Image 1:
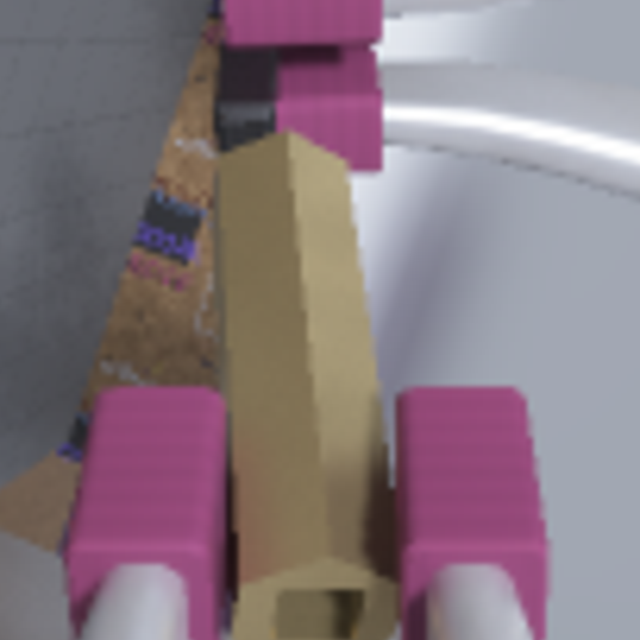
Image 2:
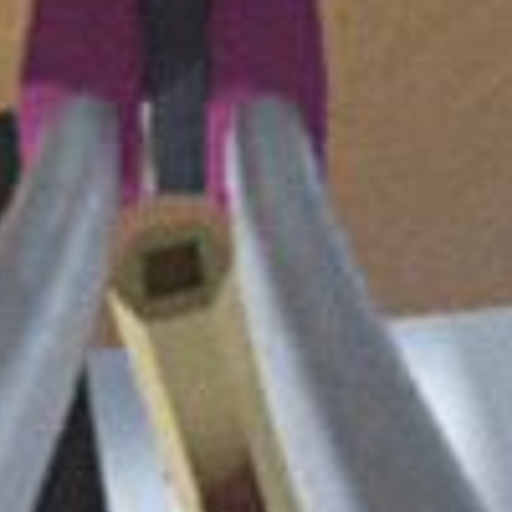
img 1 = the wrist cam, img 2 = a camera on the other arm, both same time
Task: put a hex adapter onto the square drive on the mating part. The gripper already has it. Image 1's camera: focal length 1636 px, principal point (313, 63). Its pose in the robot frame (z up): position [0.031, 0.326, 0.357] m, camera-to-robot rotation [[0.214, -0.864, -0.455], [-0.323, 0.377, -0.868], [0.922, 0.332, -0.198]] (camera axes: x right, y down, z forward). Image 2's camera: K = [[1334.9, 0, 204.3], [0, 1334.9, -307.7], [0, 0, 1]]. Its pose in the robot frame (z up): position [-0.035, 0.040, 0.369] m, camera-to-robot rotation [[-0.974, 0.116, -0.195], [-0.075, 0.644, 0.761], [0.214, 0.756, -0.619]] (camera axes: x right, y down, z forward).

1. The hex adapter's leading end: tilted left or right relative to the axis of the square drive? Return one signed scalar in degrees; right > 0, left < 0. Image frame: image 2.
-11
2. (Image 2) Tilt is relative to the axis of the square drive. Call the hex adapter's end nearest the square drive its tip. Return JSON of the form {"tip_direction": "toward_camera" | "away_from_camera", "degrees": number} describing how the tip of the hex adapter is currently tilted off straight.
{"tip_direction": "away_from_camera", "degrees": 5}
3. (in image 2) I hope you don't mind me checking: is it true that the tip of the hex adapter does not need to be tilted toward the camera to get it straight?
No
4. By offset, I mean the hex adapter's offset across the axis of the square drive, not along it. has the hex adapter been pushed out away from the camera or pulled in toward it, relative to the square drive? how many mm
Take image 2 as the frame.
pulled in toward the camera, 3.7 mm
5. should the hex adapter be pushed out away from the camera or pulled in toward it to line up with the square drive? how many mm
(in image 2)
pushed out away from the camera, 3.7 mm
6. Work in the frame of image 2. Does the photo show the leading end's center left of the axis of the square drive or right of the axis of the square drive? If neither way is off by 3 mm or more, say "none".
none
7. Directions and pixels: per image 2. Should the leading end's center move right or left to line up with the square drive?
right
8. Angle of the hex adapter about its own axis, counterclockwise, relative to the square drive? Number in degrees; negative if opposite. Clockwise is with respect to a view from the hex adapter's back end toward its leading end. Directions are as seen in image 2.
-8
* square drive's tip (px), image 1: (244, 138)
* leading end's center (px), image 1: (278, 184)
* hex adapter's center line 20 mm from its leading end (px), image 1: (292, 338)
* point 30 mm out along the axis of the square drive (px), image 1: (232, 312)
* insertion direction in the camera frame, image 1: [0.00, -0.47, 0.88]
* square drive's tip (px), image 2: (178, 178)
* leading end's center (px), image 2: (171, 269)
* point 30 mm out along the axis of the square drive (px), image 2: (181, 347)
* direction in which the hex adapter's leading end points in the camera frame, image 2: [-0.19, -0.88, -0.44]
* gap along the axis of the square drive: 10.3 mm
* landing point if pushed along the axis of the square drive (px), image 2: (170, 207)
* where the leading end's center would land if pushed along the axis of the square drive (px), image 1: (279, 131)
